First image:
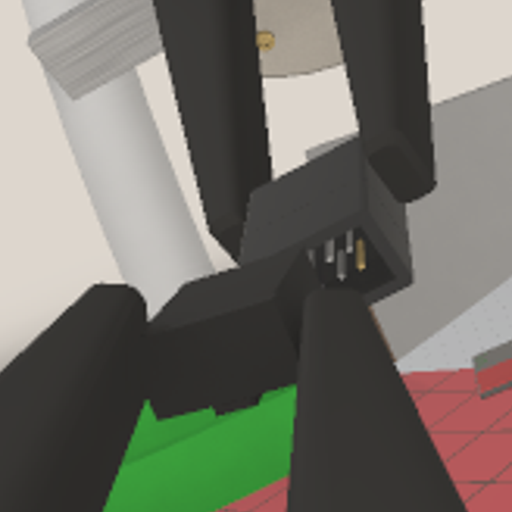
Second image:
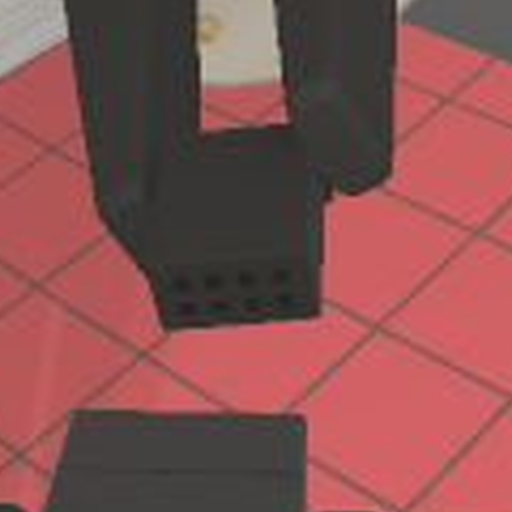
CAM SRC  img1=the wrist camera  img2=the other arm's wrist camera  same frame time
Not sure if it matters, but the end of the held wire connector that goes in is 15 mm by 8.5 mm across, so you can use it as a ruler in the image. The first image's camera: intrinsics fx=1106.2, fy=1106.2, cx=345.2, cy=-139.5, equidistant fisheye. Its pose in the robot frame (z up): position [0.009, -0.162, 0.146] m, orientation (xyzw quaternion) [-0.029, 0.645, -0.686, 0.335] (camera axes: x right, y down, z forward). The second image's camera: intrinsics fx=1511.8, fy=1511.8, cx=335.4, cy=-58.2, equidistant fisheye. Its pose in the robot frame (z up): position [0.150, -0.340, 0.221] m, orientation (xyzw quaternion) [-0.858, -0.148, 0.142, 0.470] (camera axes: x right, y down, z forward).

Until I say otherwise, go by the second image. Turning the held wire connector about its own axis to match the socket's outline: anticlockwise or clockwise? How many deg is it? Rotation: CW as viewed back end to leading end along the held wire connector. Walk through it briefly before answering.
Across its leading end, its midline runs from (152,300) to (314,286)
Matched to the socket, that would run from (150,291) to (315,294)
So it's rolled about 8° clockwise
So: 8° anticlockwise
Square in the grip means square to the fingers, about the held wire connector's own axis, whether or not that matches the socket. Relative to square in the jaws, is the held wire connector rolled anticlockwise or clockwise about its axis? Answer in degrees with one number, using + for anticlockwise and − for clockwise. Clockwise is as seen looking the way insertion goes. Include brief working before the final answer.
Across its leading end, its midline runs from (152,300) to (314,286)
Square in the fingers, that would run from (163,321) to (303,263)
So it's rolled about 21° anticlockwise
So: +21
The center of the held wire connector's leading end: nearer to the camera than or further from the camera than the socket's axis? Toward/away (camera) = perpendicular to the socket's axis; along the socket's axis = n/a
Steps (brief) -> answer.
The second image: leading end at (232,293), socket at (191,477)
The first image: leading end at (258,297), socket at (325,279)
Let g be the gap along the axis, d the offset away from the second image's camera, and s the offset to the right in the second image
s ≈ 1.2 mm
In the second image it looks 17.2 mm out along the axis: 0.55 g - 0.83 d + 0.01 s = 17.2
In the first image it looks 2.3 mm out along the axis: 0.52 g + 0.64 d + 0.57 s = 2.3
Solving: g = 15.7 mm, d = -10.3 mm
So: nearer
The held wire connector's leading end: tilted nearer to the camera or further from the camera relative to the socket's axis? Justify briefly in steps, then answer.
Leading end at (232,293)
20 mm back along its center line: (246,163)
If it were straight, that would be at (244,208)
The difference has a component of 46.4 px nearer to the camera
At about 9.0 px/mm, that's 46.4 / 9.0 = 5.2 mm
Its back end leans asin(5.2 / 20) = 15° that way, so its leading end points further from the camera
So: further
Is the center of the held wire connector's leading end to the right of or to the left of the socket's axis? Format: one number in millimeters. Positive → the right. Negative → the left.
+1.2
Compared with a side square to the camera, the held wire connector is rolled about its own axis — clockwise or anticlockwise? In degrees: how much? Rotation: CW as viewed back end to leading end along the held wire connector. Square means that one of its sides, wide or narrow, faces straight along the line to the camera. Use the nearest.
15° clockwise
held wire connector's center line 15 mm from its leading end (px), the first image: (226,344)
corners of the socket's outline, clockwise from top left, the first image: (254,278), (360,225), (396,278), (292,329)
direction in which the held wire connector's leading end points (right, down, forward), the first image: [0.14, 0.05, 0.99]
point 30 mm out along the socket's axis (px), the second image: (216,317)
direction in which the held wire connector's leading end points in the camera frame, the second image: [-0.02, 0.47, -0.88]
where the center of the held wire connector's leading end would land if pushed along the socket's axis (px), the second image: (220,378)
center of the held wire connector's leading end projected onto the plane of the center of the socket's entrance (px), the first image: (266,231)
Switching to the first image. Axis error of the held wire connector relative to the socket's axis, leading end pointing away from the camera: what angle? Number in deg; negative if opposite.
+12
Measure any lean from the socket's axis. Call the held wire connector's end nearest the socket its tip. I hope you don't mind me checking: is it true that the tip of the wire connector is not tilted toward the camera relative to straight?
Yes
